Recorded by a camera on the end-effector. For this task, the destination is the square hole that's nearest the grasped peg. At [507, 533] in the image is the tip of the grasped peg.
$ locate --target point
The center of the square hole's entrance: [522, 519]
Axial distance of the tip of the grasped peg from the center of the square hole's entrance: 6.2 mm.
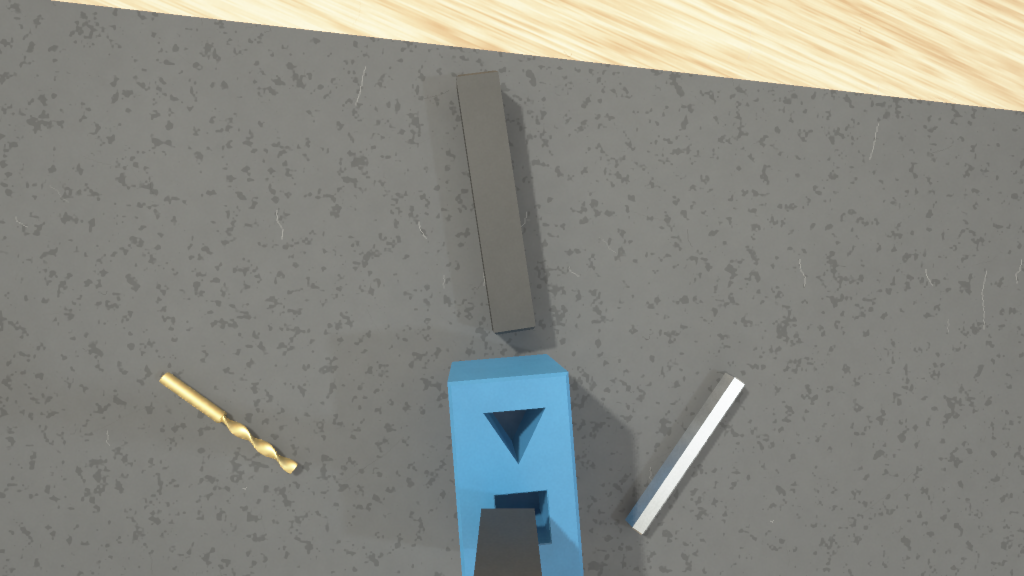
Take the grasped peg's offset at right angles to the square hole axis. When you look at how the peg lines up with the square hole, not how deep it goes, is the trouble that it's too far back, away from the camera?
Yes
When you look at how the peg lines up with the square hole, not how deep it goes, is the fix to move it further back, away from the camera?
No
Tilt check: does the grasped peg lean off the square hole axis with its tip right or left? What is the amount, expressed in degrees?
4° right
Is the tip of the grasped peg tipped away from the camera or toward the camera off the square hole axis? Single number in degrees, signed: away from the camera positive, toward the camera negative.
-1
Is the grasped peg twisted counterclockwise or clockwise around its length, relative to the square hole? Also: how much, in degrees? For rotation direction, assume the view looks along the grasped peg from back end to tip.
4° clockwise
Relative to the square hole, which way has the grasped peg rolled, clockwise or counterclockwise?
Clockwise
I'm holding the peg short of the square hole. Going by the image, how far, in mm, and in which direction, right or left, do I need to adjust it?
5 mm, right
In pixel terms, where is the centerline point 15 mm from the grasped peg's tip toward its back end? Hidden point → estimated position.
[507, 555]
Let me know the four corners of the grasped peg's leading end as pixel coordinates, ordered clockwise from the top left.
[484, 510], [531, 510], [531, 556], [484, 556]
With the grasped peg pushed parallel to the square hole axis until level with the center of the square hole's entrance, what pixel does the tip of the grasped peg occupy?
[506, 525]
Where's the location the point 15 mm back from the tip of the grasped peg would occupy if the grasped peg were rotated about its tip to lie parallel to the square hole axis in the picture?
[511, 554]
